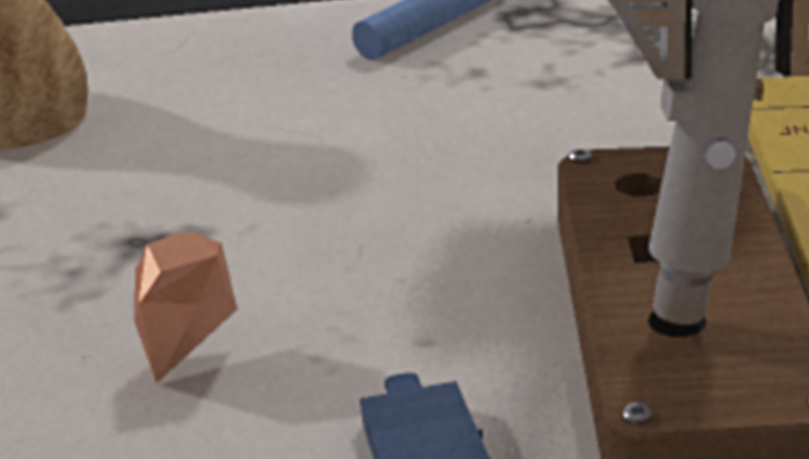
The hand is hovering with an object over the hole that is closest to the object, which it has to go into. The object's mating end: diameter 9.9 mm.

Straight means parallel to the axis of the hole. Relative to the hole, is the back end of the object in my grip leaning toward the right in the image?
Yes
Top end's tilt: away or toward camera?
away
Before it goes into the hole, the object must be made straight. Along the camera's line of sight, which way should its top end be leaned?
Toward the camera
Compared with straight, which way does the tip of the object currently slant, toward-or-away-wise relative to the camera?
Toward the camera
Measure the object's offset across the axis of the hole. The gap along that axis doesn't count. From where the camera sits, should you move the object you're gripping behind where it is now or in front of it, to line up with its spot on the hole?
Behind
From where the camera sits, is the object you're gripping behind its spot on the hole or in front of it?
In front
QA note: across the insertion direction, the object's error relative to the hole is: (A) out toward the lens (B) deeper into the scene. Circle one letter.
A
